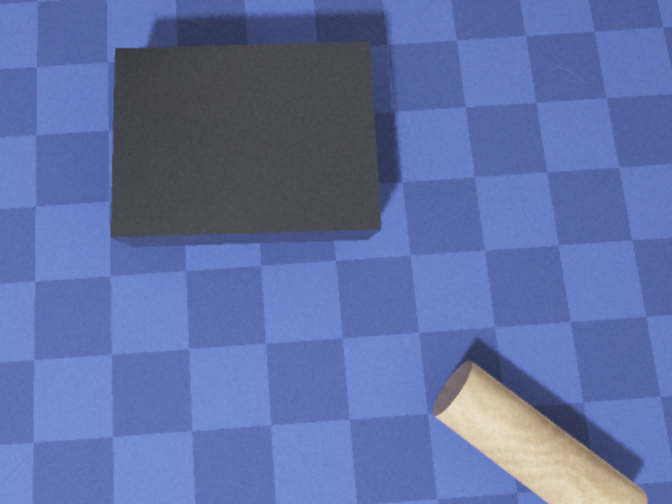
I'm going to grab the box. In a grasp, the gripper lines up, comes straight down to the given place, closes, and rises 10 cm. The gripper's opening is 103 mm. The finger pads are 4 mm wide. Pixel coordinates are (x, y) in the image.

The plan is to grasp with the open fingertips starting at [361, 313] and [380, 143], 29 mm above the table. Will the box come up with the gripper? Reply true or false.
false
